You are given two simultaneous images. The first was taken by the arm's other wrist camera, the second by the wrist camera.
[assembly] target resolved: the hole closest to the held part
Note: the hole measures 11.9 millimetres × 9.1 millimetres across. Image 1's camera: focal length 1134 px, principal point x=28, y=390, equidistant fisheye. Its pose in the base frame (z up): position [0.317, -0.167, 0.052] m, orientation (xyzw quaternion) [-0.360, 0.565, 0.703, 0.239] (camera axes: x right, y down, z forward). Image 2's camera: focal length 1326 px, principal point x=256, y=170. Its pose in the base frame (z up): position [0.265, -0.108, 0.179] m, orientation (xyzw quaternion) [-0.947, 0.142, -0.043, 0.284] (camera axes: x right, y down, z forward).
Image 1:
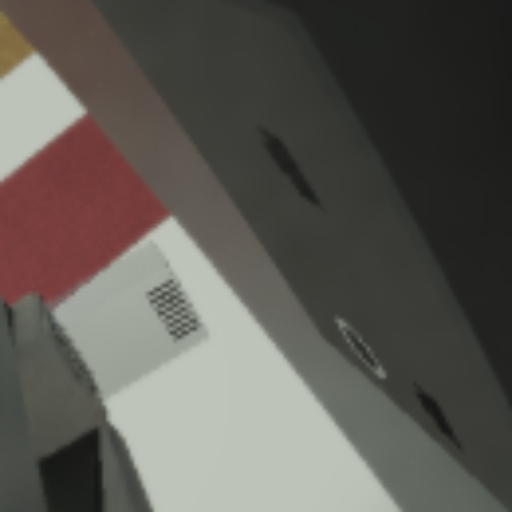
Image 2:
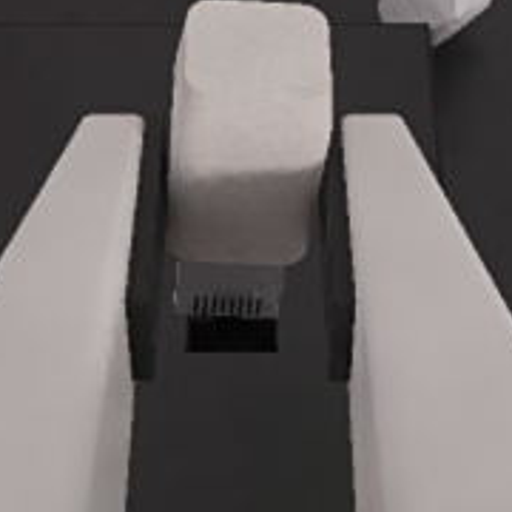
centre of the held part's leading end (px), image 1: x=182, y=288
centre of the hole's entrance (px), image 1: x=290, y=167
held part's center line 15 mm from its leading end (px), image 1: x=73, y=353
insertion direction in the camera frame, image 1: [0.78, -0.62, -0.10]
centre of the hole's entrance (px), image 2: x=231, y=328
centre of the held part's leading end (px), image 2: x=226, y=292
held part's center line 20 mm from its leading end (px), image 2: x=240, y=184
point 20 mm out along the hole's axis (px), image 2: x=229, y=251
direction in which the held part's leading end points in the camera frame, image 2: [-0.09, 0.63, 0.77]
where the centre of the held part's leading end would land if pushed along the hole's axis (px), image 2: x=229, y=367
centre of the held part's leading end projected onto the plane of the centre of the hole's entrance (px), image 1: x=312, y=183
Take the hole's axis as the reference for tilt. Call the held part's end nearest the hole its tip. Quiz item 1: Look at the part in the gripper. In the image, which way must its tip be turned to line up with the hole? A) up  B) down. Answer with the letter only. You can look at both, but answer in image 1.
A
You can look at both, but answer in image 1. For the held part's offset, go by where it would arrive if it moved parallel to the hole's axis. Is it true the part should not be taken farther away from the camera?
No
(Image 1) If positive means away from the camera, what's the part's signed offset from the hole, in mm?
-5 mm
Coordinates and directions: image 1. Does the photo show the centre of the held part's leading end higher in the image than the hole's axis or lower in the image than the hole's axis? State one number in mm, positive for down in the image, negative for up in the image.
3
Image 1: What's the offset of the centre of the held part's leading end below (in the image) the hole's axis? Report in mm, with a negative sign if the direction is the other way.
3
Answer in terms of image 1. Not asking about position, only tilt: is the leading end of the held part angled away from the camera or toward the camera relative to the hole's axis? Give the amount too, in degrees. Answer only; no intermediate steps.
2.6° toward
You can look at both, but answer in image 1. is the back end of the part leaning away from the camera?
yes
